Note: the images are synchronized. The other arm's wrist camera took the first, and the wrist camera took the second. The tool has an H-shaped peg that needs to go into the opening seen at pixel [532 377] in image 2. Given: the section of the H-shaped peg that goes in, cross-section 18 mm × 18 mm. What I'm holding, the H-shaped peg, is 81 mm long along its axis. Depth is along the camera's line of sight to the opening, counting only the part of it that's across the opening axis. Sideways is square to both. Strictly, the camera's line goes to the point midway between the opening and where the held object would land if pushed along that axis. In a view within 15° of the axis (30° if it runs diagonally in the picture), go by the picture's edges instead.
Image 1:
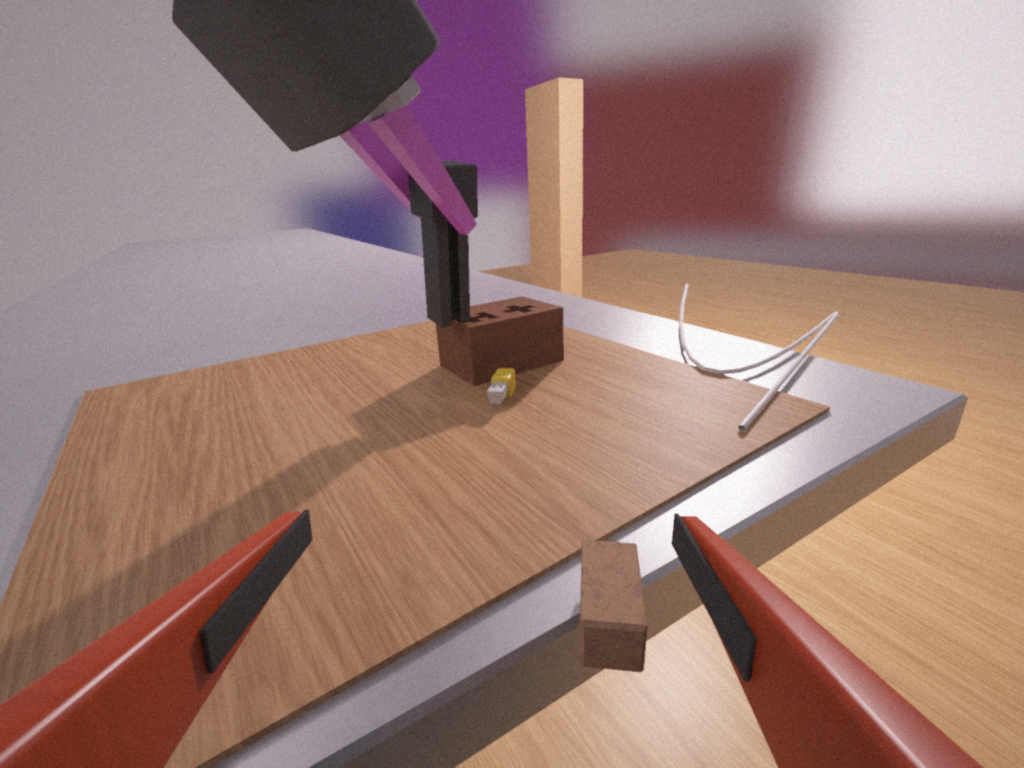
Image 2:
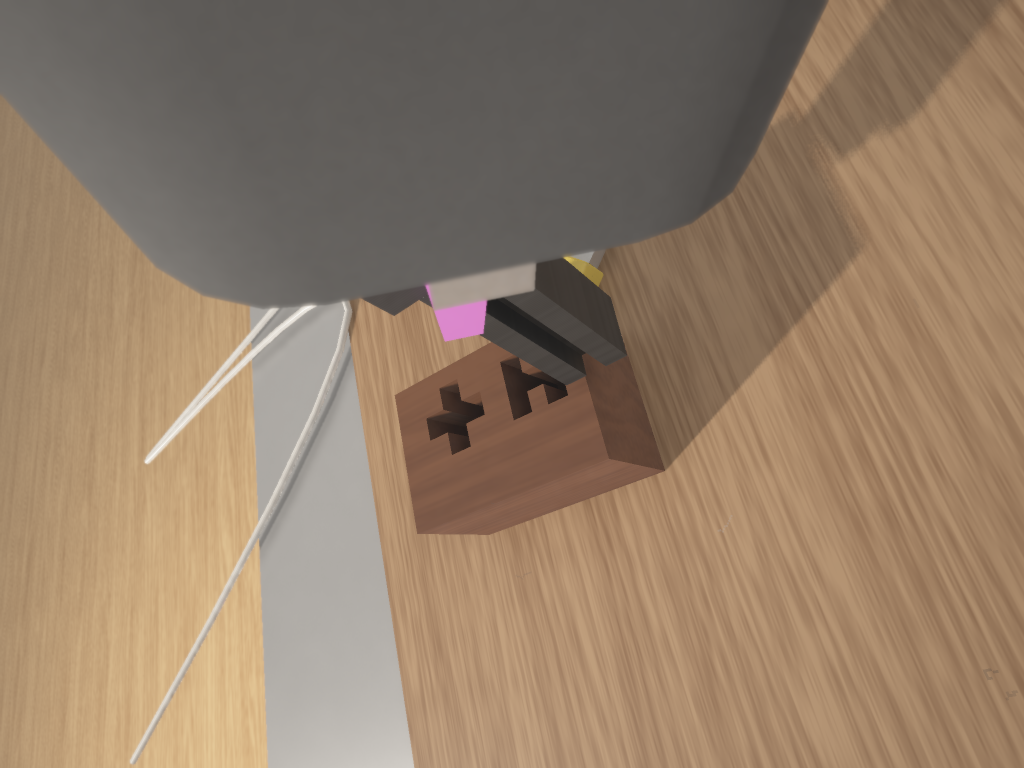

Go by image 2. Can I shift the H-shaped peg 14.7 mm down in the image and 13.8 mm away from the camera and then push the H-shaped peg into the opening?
Not yet. Swing the H-shaped peg's back end 5.8° down in the image and 5.3° toward the camera, pivoting on its tip. Then make that move, and slide it straight in.
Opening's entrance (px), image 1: (478, 317)
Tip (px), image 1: (448, 319)
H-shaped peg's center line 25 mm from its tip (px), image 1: (446, 276)
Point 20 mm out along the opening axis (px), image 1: (476, 283)
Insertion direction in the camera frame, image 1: [0.05, 0.92, 0.38]
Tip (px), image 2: (588, 341)
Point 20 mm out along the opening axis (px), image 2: (488, 361)
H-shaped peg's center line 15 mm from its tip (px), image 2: (556, 318)
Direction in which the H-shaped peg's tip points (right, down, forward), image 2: [0.60, 0.31, 0.73]
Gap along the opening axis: 2.4 mm
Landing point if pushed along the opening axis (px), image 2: (593, 343)
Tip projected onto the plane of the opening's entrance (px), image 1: (449, 323)
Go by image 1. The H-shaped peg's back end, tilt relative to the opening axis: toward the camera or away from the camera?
Toward
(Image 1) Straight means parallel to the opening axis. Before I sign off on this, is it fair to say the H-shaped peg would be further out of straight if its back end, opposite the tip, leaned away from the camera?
No
